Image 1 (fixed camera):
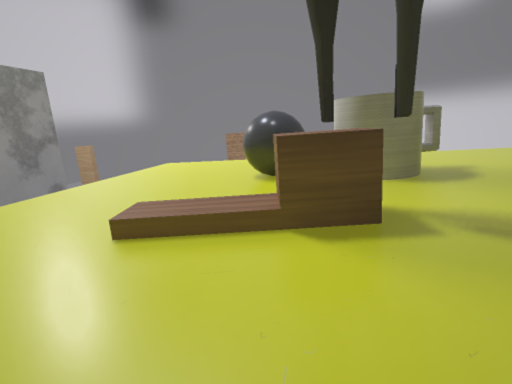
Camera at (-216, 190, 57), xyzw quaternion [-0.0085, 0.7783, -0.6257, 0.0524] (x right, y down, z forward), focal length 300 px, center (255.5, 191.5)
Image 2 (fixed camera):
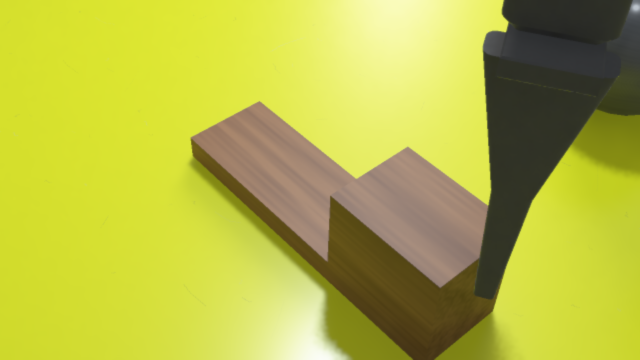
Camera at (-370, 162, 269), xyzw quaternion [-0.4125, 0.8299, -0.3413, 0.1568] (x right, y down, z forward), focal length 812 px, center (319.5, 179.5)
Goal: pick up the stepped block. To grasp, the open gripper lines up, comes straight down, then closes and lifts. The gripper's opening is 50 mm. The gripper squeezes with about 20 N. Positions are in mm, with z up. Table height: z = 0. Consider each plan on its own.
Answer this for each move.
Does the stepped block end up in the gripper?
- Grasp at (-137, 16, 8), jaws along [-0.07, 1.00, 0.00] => Yes
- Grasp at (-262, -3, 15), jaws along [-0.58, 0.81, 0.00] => No
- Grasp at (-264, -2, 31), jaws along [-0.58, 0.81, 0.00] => No
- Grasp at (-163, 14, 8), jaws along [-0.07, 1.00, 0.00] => Yes
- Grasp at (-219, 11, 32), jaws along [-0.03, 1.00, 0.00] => Yes
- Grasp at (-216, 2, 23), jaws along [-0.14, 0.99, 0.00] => No
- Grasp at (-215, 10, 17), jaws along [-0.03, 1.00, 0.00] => Yes
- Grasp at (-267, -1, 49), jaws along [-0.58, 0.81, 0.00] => No
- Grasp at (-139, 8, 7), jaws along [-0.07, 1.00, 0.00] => No
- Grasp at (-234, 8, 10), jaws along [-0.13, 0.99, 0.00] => Yes
